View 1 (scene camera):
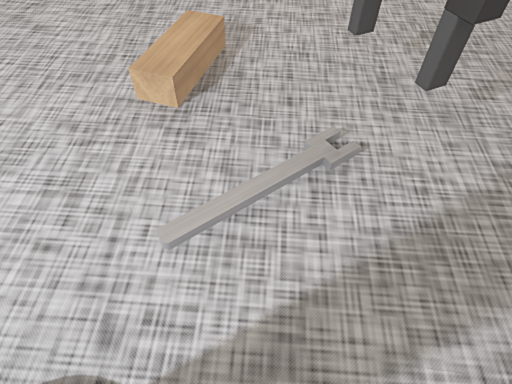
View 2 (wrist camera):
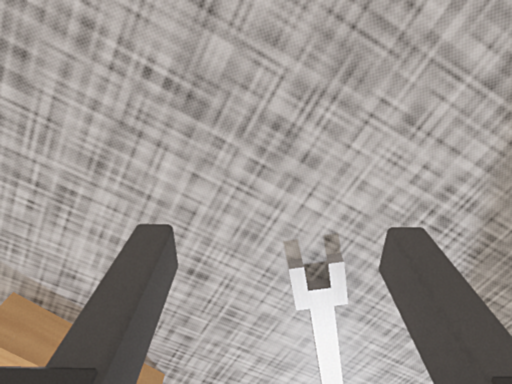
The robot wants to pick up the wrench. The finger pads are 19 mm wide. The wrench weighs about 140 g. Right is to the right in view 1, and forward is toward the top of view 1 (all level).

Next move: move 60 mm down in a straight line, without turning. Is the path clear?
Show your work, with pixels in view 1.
Path of the gripper's tip: (392, 54) to (371, 119)
Height above the table: 53 mm to -8 mm
After 53 mm, a finger hits the table at (357, 87).
Answer: No.
